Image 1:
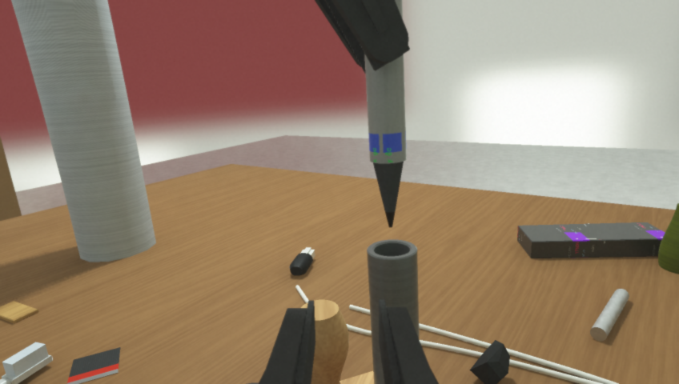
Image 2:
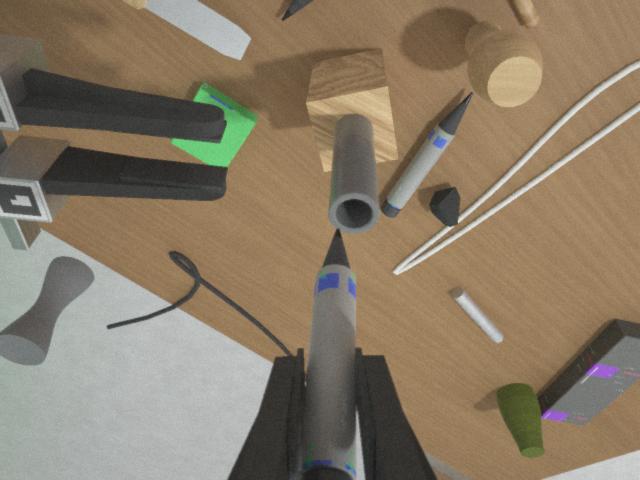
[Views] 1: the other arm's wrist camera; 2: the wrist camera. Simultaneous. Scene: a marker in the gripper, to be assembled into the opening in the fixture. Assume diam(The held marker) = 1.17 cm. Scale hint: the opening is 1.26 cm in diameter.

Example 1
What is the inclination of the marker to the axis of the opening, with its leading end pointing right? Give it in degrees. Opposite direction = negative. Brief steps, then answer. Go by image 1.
Leading end at (390,227)
50 mm back along its center line: (384,71)
If it were straight, that would be at (384,71)
The difference has a component of 0.0 px left
At about 3.32 px/mm, that's 0.0 / 3.32 = 0.0 mm
Its back end leans asin(0.0 / 50) = 0° that way
Answer: 0

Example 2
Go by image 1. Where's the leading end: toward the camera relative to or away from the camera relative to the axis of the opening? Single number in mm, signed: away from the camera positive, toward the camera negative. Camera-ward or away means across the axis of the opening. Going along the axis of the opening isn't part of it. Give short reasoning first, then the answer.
Image 1: leading end at (390,227), opening at (391,248)
Image 2: leading end at (337,229), opening at (353,215)
Let g be the gap along the axis, d the offset away from image 1's camera, and s the offset to the right in image 1
s ≈ -0.1 mm
In image 1 it looks 7.1 mm out along the axis: 0.92 g + 0.39 d = 7.1
In image 2 it looks -5.1 mm across the axis (right is positive): 0.97 d - 0.26 s = -5.1
Solving: g = 10.0 mm, d = -5.3 mm
Answer: -5.3
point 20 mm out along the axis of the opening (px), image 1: (389,193)
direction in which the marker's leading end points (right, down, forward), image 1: [0.07, 0.96, 0.26]
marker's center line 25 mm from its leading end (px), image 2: (335,284)
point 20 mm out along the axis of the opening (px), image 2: (353,253)
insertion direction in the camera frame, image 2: [0.05, -0.63, 0.77]
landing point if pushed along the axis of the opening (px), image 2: (338,211)
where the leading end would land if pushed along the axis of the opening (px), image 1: (391,254)
